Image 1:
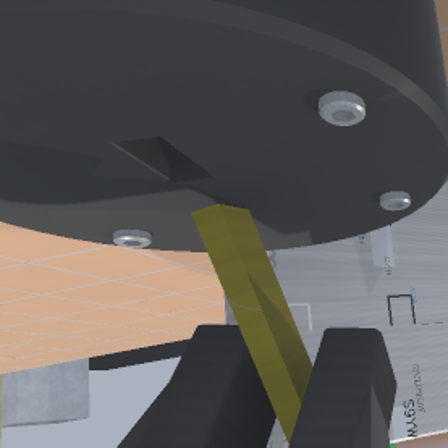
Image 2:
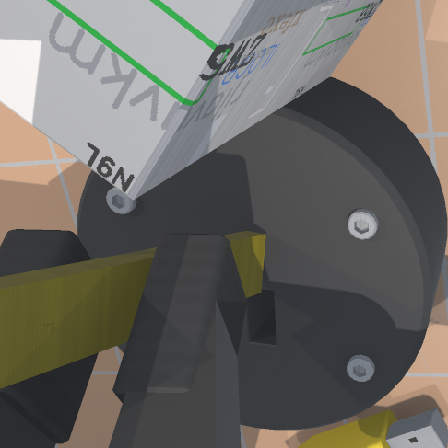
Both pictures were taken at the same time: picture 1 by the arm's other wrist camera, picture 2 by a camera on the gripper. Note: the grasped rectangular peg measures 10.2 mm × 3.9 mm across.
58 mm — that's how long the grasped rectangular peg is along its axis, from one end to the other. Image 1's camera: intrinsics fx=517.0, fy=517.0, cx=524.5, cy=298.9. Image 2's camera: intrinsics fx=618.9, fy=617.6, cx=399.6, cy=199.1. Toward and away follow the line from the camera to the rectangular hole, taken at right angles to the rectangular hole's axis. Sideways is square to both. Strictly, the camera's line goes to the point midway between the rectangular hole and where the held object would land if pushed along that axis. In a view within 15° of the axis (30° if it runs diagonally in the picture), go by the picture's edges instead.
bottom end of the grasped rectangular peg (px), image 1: (221, 211)
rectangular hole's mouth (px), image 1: (168, 162)
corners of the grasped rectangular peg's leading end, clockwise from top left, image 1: (190, 212), (217, 203), (248, 209), (225, 217)
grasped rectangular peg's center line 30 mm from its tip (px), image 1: (297, 394)
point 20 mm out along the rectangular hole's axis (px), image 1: (175, 316)
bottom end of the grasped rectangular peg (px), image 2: (253, 261)
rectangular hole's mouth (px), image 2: (261, 317)
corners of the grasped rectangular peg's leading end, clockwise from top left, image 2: (246, 230), (266, 234), (261, 292), (241, 288)
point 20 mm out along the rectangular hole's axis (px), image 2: (211, 386)
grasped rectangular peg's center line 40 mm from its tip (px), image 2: (53, 316)
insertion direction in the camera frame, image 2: [0.17, -0.35, 0.92]
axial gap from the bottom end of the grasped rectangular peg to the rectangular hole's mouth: 1.9 mm
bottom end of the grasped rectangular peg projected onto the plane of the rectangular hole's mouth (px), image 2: (258, 256)
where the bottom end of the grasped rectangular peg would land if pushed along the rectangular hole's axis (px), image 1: (221, 199)
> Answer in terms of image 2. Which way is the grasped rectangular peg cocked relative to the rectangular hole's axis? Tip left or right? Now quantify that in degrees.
right, 18 degrees
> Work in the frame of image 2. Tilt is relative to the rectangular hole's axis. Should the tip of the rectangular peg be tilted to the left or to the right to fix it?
The tip should be tilted to the left.
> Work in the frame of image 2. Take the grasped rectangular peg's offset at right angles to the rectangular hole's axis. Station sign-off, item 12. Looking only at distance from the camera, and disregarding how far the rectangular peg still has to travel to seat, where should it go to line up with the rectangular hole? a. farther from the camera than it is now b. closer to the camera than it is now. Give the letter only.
a
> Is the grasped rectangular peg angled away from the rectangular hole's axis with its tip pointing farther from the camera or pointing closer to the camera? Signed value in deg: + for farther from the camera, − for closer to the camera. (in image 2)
7
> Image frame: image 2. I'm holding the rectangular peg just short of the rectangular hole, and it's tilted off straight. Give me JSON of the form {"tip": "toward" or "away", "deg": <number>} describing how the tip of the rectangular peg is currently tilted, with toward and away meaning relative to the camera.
{"tip": "away", "deg": 7}
